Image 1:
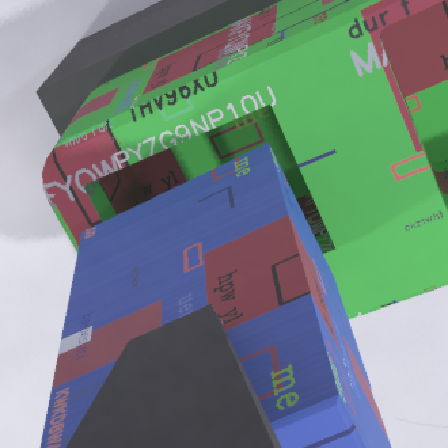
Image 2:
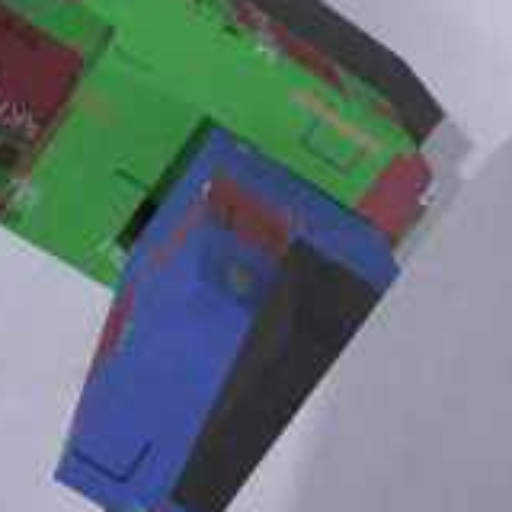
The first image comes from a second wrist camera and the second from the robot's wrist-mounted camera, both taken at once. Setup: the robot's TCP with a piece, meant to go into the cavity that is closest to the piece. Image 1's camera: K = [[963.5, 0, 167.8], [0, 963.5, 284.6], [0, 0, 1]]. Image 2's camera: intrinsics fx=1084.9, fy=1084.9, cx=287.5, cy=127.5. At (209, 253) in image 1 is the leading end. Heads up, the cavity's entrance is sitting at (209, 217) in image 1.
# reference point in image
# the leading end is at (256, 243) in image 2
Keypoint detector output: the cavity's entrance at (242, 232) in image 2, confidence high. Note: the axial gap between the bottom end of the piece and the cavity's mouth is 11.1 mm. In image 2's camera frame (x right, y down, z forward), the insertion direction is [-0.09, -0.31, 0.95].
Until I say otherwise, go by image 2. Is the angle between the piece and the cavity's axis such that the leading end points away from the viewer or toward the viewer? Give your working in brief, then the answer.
If it were straight, the piece would be seen about 24° from end-on
It's seen about 18° from end-on
Its back end leans 24 - 18 = 6° toward the viewer, so its leading end points away from the viewer
=> Away

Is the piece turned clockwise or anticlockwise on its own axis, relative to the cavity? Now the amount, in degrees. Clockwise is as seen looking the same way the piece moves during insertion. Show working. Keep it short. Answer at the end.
Across its leading end, its midline runs from (175, 191) to (336, 295)
Matched to the cavity, that would run from (175, 189) to (335, 296)
So it's rolled about 1° anticlockwise
=> Anticlockwise, 1°

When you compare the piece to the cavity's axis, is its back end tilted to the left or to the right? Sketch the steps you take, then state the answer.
Leading end at (256, 243)
30 mm back along its center line: (258, 298)
If it were straight, that would be at (267, 314)
The difference has a component of 7.0 px to the left
At about 5.73 px/mm, that's 7.0 / 5.73 = 1.2 mm
Its back end leans asin(1.2 / 30) = 2° that way, so its leading end points to the right
=> Left

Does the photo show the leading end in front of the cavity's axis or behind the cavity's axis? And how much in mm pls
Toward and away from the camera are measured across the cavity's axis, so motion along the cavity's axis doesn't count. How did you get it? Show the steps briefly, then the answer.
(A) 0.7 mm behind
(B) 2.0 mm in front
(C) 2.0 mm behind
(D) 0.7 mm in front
Image 2: leading end at (256, 243), cavity at (242, 232)
Image 1: leading end at (209, 253), cavity at (209, 217)
Let g be the gap along the axis, d the offset away from image 2's camera, and s the offset to the right in image 2
s ≈ 2.5 mm
In image 2 it looks 2.6 mm out along the axis: 0.4 g + 0.92 d - 0.01 s = 2.6
In image 1 it looks 7.1 mm out along the axis: 0.4 g - 0.18 d + 0.9 s = 7.1
Solving: g = 11.2 mm, d = -2.0 mm
=> B
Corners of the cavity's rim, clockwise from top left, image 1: (82, 185), (270, 103), (335, 248), (155, 317)
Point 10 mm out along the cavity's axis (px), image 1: (205, 236)
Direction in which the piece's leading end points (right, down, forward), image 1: [0.00, -0.46, 0.89]
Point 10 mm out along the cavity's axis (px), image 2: (245, 252)
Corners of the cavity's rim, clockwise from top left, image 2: (205, 114), (371, 222), (277, 342), (112, 243)
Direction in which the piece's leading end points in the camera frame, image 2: [-0.04, -0.21, 0.98]
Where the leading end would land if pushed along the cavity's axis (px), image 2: (253, 222)
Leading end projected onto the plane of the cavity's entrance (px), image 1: (213, 230)
